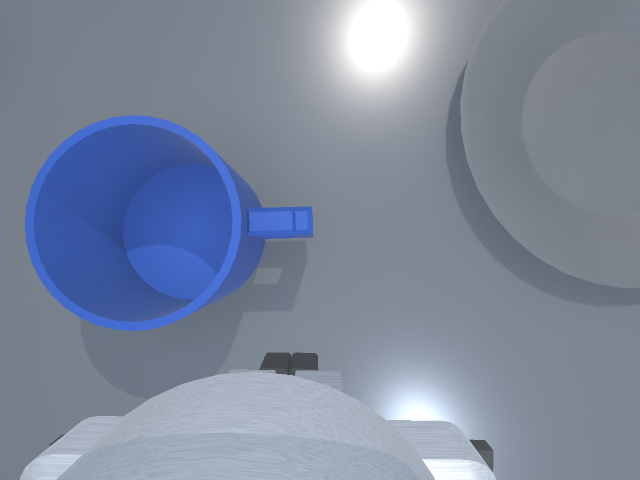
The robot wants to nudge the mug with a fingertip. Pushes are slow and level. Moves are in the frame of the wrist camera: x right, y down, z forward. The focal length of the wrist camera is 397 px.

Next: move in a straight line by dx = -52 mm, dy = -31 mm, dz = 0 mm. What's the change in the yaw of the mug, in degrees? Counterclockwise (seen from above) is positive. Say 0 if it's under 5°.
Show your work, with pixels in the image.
The push goes from [291, 371] to [168, 297].
In the image, it goes mostly left.
The center of mass is at [185, 228]. Projected to the push's height, it's at [162, 224].
The push's line passes below the center of mass.
Pushing left, below the center of mass, turns it clockwise.
Answer: -21
